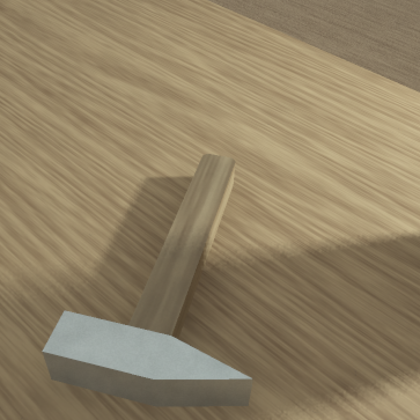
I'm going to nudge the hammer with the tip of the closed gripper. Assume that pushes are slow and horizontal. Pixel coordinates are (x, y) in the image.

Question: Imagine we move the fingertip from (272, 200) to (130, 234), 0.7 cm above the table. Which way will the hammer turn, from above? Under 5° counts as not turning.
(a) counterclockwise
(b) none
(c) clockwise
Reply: a

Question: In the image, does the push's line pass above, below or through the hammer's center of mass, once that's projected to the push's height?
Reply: Above it

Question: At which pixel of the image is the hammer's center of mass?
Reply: (138, 350)

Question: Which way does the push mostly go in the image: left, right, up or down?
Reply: left
